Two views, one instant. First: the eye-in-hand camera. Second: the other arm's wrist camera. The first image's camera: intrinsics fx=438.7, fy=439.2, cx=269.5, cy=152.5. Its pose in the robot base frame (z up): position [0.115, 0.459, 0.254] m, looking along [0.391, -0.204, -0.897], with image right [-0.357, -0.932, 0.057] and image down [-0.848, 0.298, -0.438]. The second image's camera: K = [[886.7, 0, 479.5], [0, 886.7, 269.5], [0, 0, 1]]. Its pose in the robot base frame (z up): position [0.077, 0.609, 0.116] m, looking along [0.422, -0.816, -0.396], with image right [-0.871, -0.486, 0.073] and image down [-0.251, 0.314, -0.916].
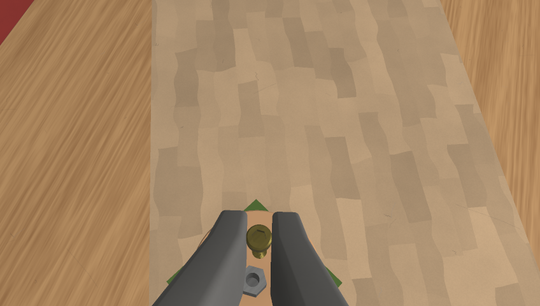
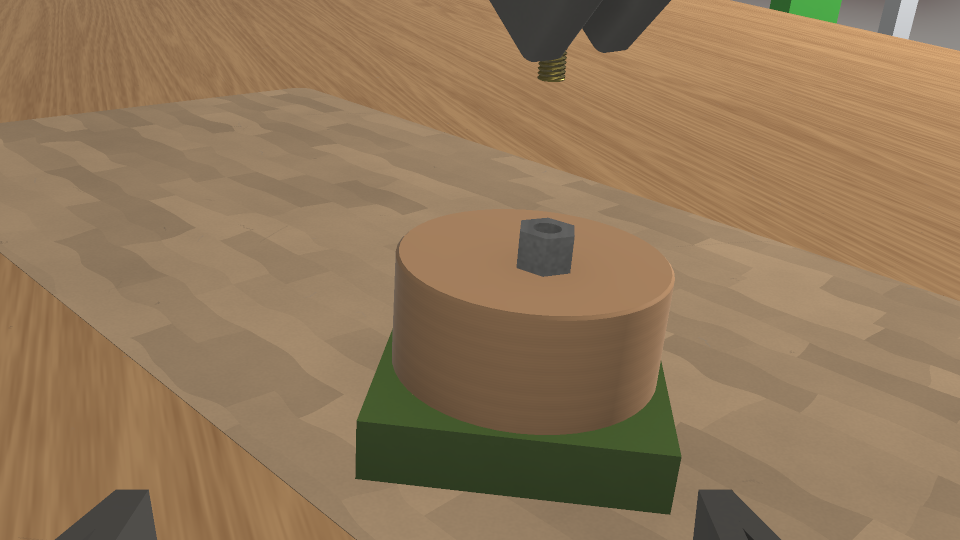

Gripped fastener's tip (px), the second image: [551, 79]
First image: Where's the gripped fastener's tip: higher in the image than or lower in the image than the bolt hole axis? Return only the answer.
Higher
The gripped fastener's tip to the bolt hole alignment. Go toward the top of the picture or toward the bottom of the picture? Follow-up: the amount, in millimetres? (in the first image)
5.5 mm down
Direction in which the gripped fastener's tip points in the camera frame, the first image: [-0.01, 0.44, 0.90]
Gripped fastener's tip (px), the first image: [259, 251]
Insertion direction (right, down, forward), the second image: [-0.07, 0.92, 0.40]
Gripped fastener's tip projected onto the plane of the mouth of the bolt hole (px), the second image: [536, 218]
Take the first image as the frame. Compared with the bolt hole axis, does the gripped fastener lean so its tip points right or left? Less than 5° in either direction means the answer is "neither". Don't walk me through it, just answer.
neither
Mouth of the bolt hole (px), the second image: [547, 228]
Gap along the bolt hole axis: 30.9 mm
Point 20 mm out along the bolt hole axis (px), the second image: [557, 137]
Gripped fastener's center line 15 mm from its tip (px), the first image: [259, 241]
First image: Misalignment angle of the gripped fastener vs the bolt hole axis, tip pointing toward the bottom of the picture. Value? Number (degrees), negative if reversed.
0
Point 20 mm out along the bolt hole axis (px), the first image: [253, 271]
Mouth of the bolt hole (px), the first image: [252, 279]
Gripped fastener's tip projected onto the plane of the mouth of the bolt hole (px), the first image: [257, 267]
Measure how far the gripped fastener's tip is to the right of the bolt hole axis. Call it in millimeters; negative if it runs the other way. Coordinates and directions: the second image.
-2.6
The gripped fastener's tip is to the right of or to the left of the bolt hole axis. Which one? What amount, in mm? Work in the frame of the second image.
2.6 mm left
